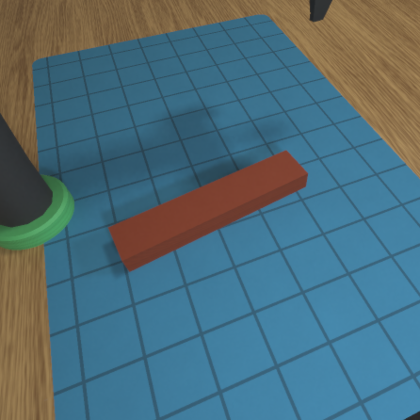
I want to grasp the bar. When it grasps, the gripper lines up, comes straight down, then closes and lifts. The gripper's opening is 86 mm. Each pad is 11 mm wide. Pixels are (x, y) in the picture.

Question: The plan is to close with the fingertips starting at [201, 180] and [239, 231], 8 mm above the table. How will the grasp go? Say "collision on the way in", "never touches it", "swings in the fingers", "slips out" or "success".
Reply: success
